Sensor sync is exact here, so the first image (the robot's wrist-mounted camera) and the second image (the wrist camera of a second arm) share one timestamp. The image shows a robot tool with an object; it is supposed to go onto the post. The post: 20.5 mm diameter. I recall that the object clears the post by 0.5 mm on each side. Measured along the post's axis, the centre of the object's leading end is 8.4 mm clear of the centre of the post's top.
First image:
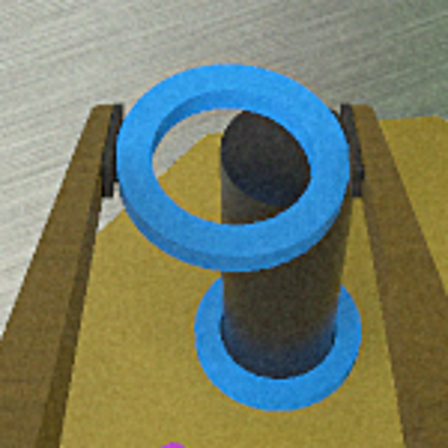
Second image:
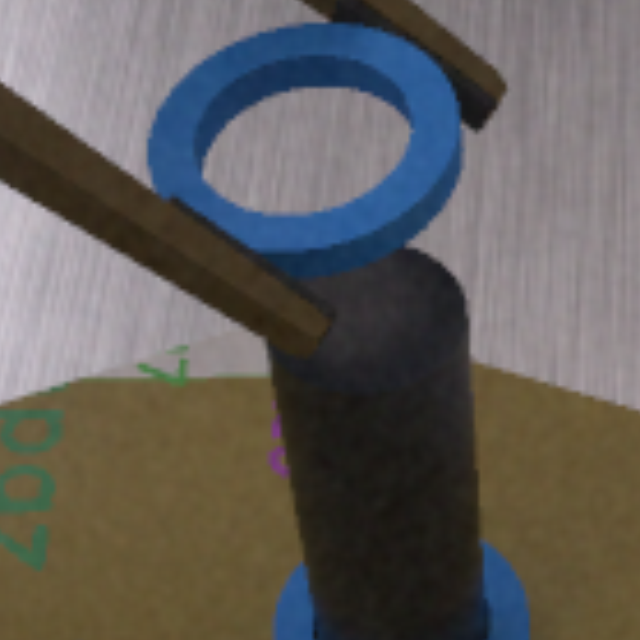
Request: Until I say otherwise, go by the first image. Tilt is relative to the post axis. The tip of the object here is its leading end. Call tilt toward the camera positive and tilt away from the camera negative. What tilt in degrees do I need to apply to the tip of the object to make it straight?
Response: +3°

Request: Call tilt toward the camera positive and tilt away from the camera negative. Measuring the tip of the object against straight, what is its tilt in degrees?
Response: -3°

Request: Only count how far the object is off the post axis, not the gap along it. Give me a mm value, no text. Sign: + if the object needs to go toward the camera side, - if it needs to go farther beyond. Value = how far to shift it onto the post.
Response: -10.7
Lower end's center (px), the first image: (231, 172)
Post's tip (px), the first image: (290, 150)
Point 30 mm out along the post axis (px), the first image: (299, 2)
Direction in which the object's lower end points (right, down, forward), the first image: [-0.06, 0.64, 0.77]
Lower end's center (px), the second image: (310, 163)
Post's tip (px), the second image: (365, 315)
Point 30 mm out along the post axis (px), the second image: (336, 77)
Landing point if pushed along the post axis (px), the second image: (318, 225)
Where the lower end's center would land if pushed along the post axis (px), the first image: (231, 208)
